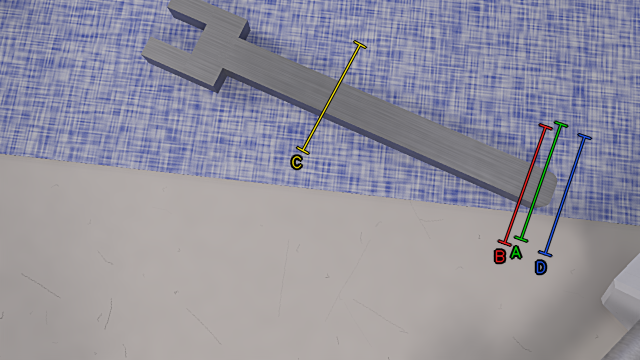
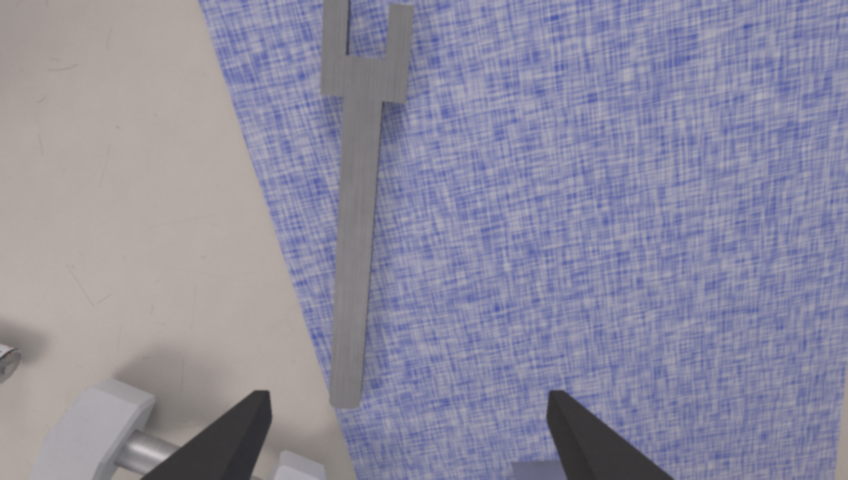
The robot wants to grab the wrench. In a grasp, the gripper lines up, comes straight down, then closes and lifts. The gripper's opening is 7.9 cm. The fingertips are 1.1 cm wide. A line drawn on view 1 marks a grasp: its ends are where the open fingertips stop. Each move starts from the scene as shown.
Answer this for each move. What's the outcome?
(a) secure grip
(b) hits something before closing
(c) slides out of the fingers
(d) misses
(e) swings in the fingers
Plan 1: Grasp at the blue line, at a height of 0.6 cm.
d
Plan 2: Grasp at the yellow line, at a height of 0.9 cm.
a
